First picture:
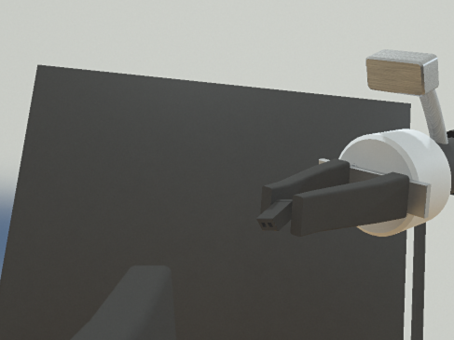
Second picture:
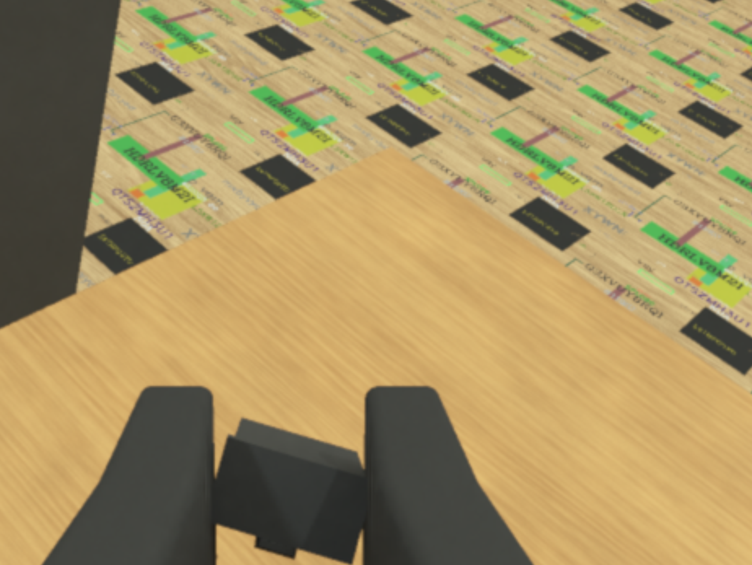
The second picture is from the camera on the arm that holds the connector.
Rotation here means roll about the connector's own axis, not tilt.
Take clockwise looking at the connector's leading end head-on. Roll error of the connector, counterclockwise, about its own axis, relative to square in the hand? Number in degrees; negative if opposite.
16
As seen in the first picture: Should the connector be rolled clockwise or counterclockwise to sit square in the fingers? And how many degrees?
16 degrees clockwise
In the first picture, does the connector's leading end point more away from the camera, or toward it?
toward
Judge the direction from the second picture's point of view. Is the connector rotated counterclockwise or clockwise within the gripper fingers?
clockwise
